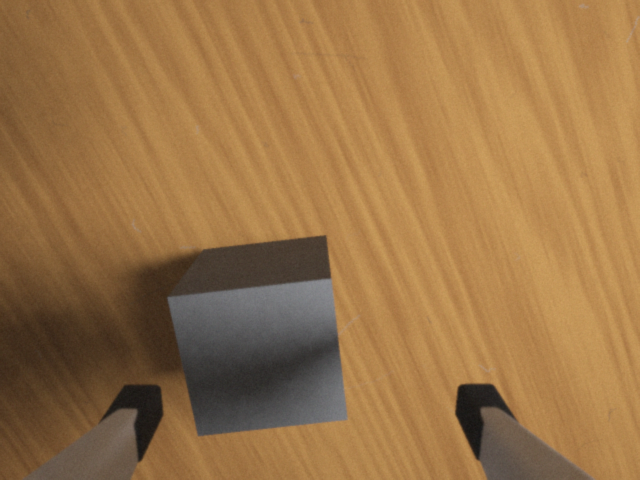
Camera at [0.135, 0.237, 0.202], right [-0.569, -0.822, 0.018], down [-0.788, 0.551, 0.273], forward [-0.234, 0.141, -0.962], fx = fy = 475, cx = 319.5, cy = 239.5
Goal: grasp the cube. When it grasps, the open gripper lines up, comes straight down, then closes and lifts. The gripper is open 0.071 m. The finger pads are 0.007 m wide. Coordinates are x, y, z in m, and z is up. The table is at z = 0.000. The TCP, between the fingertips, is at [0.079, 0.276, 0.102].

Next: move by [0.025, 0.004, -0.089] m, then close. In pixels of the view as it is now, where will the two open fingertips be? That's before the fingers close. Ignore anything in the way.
[181, 233] and [354, 233]

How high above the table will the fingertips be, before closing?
0.013 m

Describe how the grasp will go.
It slips out as the fingers close.
